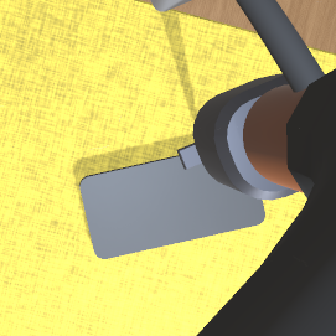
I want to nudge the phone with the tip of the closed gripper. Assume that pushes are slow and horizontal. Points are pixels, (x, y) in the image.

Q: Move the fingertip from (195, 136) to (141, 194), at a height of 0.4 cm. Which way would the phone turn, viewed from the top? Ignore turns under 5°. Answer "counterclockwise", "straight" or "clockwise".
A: counterclockwise
